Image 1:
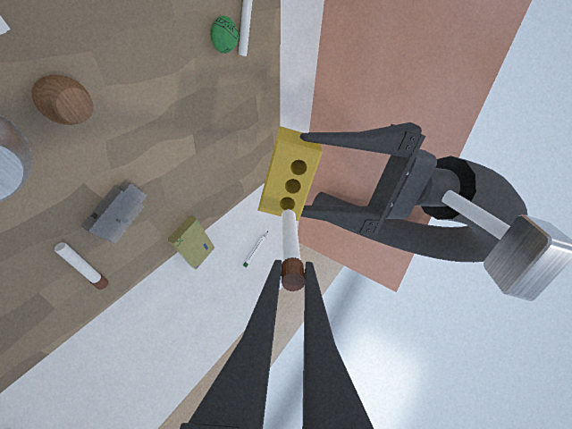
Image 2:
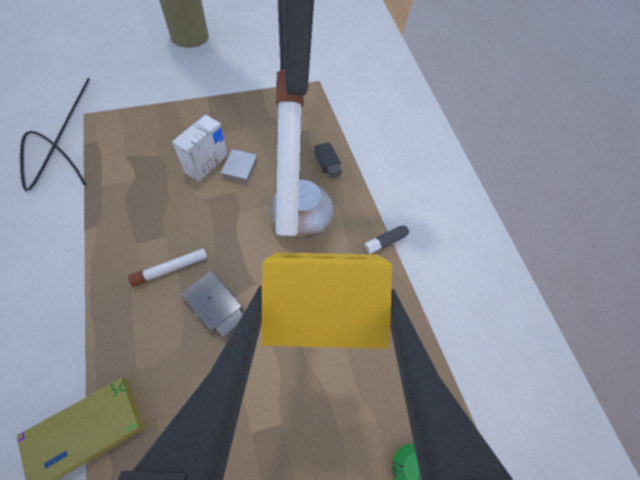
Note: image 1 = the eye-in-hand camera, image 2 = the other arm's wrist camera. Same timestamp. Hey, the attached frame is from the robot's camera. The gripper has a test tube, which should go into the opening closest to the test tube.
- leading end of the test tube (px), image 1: (288,215)
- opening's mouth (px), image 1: (287,204)
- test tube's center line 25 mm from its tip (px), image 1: (289,233)
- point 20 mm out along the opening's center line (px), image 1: (286,216)
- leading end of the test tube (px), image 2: (286,234)
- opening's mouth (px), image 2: (293,256)
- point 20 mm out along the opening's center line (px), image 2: (294,215)
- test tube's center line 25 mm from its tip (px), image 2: (287,182)
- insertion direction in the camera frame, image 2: [-0.02, 1.00, 0.05]
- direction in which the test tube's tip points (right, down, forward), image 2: [-0.04, 0.99, 0.12]
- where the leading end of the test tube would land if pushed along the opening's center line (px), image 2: (286,256)
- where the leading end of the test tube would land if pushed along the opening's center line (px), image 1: (288,208)
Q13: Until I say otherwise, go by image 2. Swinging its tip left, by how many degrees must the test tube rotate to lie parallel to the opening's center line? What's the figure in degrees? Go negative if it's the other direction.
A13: -1
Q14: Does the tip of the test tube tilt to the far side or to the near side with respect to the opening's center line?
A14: far side
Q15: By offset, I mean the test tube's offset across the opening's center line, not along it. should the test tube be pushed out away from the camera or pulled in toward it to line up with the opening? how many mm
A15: pushed out away from the camera, 2 mm
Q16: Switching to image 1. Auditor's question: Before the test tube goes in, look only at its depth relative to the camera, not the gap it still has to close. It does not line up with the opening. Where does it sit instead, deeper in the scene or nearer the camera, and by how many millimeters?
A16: Deeper in the scene, 4 mm
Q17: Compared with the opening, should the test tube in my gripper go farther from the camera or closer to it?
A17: It should go closer to the camera.
